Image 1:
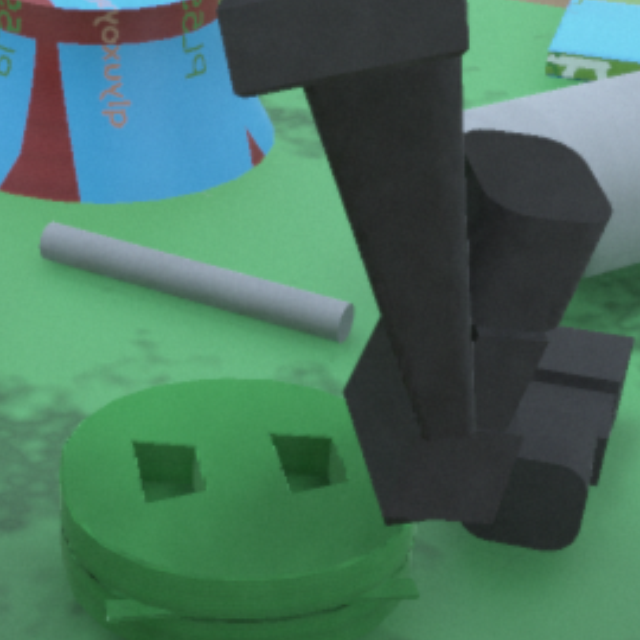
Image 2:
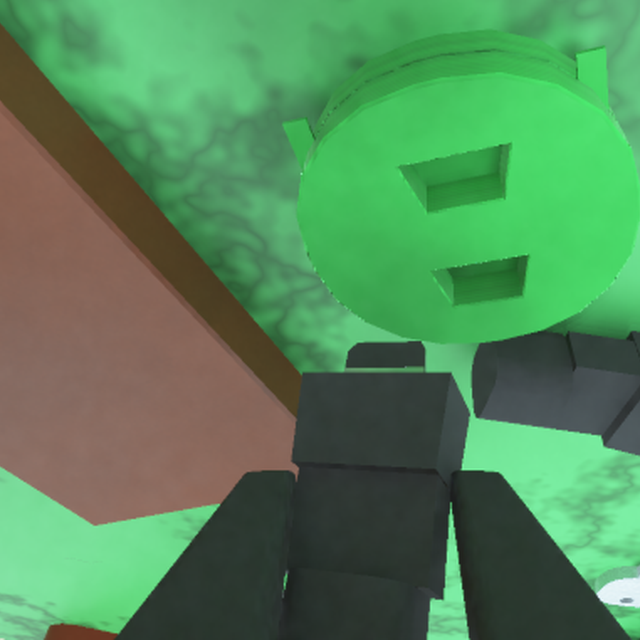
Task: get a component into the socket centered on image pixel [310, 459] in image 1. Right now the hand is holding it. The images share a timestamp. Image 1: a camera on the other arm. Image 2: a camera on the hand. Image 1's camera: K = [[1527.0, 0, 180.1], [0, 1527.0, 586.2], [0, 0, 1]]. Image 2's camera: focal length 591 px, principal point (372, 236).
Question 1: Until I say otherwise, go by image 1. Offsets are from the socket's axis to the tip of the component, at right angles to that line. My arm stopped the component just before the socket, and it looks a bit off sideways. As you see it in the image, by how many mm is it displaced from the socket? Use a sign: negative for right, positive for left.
-10.1 mm
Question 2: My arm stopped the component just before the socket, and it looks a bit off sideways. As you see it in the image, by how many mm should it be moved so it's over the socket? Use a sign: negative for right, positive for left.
+10.1 mm
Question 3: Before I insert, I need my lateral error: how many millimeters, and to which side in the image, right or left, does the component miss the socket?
10.1 mm, right
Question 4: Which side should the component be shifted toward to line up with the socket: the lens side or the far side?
the far side
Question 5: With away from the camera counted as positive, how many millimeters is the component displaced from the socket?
-11.4 mm
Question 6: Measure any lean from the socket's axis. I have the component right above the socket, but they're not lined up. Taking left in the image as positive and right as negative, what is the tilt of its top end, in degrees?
-12°
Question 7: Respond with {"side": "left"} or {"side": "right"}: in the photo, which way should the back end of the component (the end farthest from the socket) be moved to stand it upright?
{"side": "left"}
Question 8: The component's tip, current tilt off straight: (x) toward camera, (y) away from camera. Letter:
y
